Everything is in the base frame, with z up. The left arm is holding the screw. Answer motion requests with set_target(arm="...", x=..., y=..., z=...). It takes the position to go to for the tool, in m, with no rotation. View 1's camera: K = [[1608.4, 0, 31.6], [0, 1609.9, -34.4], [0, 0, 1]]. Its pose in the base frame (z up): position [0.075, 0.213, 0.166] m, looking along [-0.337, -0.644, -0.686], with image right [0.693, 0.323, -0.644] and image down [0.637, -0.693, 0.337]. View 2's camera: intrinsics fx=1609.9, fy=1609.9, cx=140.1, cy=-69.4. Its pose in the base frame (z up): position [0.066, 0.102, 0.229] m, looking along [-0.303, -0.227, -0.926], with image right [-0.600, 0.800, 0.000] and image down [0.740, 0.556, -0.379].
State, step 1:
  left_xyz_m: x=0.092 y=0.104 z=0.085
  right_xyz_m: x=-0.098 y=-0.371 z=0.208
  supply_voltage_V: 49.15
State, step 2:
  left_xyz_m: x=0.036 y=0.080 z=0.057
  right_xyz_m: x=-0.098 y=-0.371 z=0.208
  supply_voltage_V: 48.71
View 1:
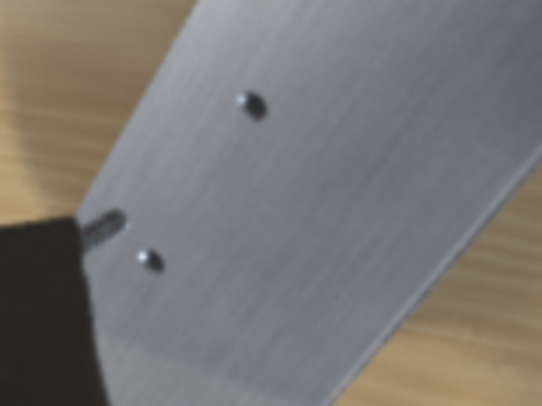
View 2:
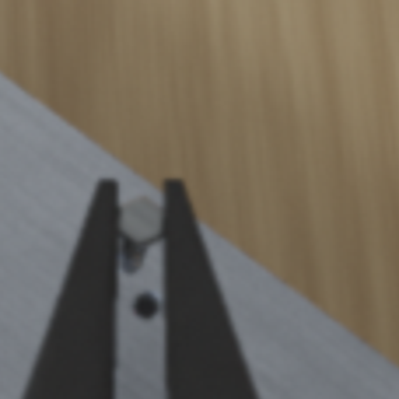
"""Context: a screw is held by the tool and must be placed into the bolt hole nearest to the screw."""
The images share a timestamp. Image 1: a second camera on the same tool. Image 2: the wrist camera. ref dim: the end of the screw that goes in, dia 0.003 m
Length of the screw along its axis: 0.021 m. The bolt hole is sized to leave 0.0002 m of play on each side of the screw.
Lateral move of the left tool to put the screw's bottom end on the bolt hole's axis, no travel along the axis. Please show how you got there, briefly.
Now at x=0.036 y=0.080 z=0.057
Move by x=-0.001 y=0.002 z=0.000
x: 0.036 - 0.001 = 0.035
y: 0.080 + 0.002 = 0.082
z: 0.057 + 0.000 = 0.057
=> set_target(arm="left", x=0.035, y=0.082, z=0.057)
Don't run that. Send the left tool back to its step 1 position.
set_target(arm="left", x=0.092, y=0.104, z=0.085)
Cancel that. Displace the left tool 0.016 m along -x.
set_target(arm="left", x=0.020, y=0.080, z=0.057)
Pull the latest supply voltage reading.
48.71 V
